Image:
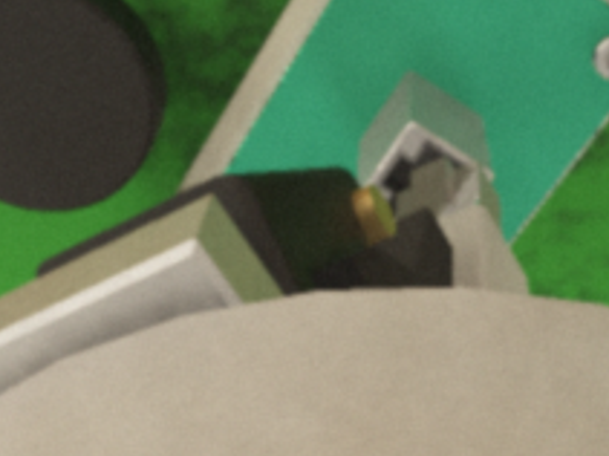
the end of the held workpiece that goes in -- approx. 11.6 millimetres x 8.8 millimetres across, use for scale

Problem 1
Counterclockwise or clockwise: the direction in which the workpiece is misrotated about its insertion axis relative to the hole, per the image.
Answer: clockwise
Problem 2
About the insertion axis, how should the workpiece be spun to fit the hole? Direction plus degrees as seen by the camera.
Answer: CCW 28°
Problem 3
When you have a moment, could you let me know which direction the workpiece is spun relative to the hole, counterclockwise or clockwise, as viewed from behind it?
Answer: Clockwise
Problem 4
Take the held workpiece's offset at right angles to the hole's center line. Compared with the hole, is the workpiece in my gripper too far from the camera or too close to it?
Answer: It's too close to the camera.
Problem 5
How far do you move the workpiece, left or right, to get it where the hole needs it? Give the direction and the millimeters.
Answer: 3.2 mm left
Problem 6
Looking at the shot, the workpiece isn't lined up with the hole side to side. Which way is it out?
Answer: Right
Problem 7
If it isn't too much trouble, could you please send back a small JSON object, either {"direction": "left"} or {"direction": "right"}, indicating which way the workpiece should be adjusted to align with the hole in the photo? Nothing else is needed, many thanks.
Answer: {"direction": "left"}
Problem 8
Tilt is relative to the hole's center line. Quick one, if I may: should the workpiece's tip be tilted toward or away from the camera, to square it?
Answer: Away
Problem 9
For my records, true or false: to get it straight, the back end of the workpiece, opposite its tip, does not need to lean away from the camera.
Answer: True
